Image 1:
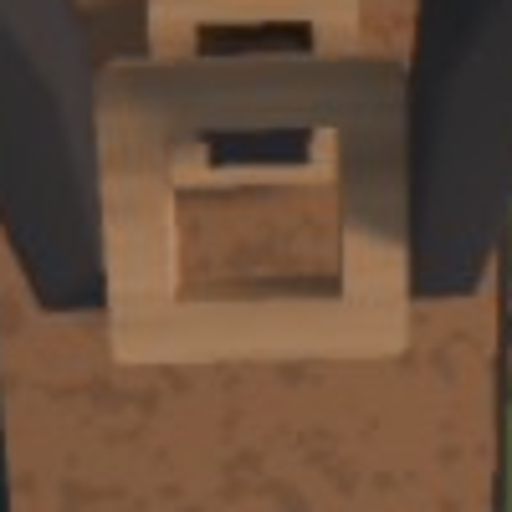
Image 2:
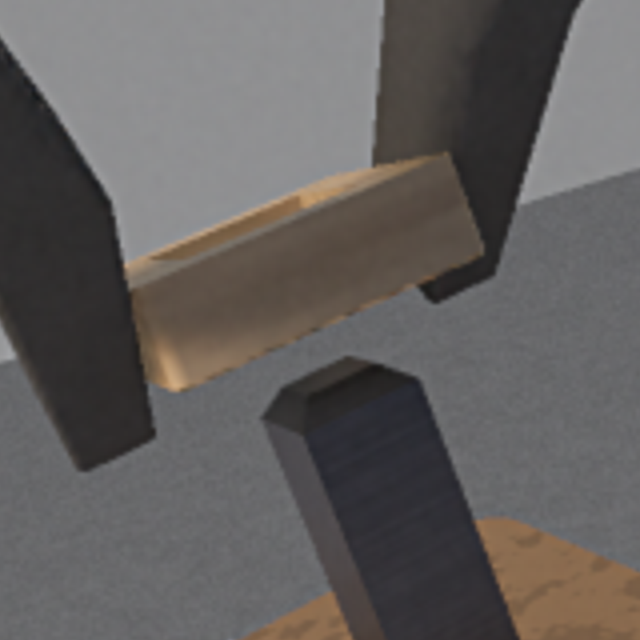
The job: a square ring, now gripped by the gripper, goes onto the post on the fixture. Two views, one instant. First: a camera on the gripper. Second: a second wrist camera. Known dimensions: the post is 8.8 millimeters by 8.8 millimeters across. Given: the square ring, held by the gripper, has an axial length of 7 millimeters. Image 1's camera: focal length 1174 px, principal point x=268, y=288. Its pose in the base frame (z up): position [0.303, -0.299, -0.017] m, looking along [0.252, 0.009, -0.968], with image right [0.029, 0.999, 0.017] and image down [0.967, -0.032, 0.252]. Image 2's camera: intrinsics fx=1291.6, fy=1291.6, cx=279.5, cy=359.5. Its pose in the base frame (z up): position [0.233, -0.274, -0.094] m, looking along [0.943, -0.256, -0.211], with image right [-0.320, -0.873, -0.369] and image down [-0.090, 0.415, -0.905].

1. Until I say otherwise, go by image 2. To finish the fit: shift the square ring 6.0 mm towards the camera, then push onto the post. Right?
Yes. It's already straight, so go ahead.
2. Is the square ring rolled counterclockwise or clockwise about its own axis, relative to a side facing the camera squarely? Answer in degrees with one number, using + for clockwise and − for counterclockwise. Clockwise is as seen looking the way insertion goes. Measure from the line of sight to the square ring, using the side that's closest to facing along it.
-16
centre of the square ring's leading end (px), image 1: x=255, y=198
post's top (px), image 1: x=257, y=116
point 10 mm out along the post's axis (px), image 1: x=259, y=131
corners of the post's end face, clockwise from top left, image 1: x=225, y=85, x=288, y=83, x=290, y=147, x=227, y=149
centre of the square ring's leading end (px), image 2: x=283, y=315
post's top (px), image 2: x=327, y=374
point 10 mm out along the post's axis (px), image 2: x=272, y=236
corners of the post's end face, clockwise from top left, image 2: x=281, y=386, x=346, y=355, x=376, y=362, x=307, y=395
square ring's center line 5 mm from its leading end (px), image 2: x=257, y=250
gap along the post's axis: 3.8 mm
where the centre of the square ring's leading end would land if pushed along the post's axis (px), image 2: x=302, y=363
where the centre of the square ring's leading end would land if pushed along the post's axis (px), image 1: x=254, y=190
